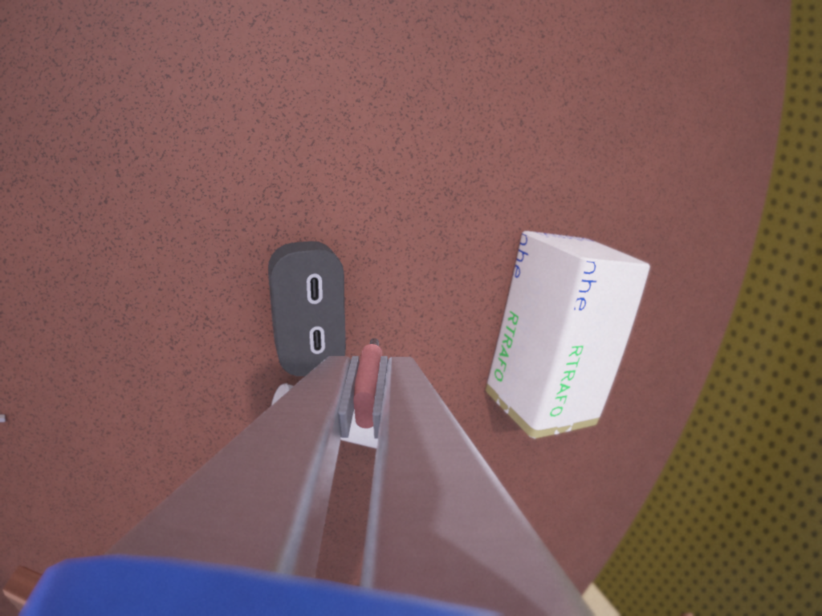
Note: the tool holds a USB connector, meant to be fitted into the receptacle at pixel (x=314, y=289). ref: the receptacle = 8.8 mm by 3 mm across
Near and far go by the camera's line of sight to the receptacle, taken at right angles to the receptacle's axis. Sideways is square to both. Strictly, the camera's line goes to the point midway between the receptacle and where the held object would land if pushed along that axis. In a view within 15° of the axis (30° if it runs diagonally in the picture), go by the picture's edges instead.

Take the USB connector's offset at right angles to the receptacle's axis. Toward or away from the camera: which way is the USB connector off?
Away from the camera
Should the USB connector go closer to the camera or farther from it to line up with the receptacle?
Closer
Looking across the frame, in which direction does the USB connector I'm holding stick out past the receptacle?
To the right.
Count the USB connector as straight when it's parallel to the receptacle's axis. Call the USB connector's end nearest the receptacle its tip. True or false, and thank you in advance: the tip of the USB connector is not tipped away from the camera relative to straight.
False
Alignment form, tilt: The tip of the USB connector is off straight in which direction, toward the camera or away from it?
The tip is off straight by 11° away from the camera.
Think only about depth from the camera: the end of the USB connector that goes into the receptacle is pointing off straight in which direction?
Away from the camera
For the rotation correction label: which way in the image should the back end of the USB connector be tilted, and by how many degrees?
Right, 20°
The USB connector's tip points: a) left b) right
b
